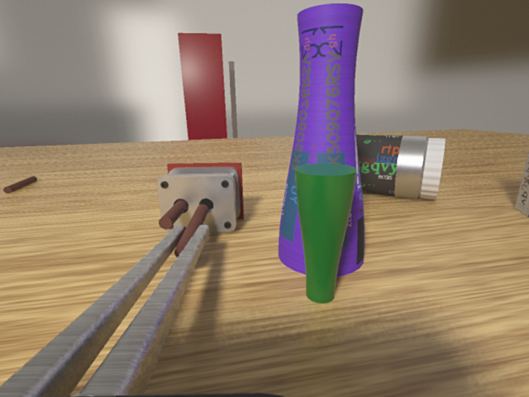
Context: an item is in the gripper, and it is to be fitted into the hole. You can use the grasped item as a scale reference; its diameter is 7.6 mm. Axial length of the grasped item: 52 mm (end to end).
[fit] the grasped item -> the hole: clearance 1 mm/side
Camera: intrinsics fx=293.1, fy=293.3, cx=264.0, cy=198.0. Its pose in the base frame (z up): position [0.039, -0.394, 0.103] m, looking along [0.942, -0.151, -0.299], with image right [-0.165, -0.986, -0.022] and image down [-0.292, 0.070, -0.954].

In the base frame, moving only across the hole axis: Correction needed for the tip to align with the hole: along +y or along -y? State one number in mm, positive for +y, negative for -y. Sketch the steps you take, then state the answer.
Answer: Move right ≈ 1.7 mm, along [-0.19, -0.98, -0.02]
Move toward the bottom of the picture ≈ -1.4 mm, along [0.00, 0.02, -1.00]
y: 1.7 × -0.98 + -1.4 × 0.02 = -1.7 mm
Final answer: -1.7
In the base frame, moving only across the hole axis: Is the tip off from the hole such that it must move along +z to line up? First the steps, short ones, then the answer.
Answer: Move right ≈ 1.7 mm, along [-0.19, -0.98, -0.02]
Move toward the bottom of the picture ≈ -1.4 mm, along [0.00, 0.02, -1.00]
z: 1.7 × -0.02 + -1.4 × -1.0 = 1.4 mm
Final answer: yes
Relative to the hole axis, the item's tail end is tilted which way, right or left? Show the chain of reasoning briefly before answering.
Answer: Tip at [202, 209]
30 mm back along its center line: [192, 231]
If it were straight, that would be at [190, 227]
The difference has a component of 1.8 px right
At about 1.8 px/mm, that's 1.8 / 1.8 = 1.0 mm
Its tail end leans asin(1.0 / 30) = 2° that way, so its tip points left
Final answer: right
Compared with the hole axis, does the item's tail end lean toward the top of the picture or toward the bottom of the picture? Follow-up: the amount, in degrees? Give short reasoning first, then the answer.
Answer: Tip at [202, 209]
30 mm back along its center line: [192, 231]
If it were straight, that would be at [190, 227]
The difference has a component of 3.5 px toward the bottom of the picture
At about 1.68 px/mm, that's 3.5 / 1.68 = 2.1 mm
Its tail end leans asin(2.1 / 30) = 4° that way, so its tip points toward the top of the picture
Final answer: 4° down
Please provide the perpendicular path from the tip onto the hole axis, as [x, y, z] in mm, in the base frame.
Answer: [-0.3, -1.7, 1.4]
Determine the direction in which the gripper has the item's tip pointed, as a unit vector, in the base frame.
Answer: [0.98, -0.16, 0.07]
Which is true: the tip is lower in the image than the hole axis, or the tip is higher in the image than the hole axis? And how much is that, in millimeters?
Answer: 1.4 mm lower
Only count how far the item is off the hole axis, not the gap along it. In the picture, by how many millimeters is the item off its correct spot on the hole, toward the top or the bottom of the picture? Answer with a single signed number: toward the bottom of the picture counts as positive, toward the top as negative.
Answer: +1.4 mm
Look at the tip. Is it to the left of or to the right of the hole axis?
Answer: left
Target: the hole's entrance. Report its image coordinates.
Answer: [206, 205]
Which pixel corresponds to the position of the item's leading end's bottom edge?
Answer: [203, 214]
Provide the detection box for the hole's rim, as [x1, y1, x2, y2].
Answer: [199, 198, 213, 212]
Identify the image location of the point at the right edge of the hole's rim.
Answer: [213, 205]
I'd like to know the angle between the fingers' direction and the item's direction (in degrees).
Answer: 8
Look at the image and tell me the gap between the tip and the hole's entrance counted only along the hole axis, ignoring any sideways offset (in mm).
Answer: 3.7
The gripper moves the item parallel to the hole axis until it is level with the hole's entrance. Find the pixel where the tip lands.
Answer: [204, 207]
